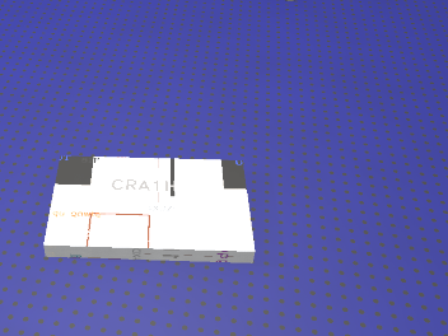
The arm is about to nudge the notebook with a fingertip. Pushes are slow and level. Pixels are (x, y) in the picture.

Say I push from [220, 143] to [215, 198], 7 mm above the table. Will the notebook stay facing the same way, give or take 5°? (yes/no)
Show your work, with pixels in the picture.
In the picture, it goes mostly down.
The center of mass is at [149, 205].
The push's line passes right of the center of mass.
Pushing down, right of the center of mass, turns it clockwise.
Answer: no
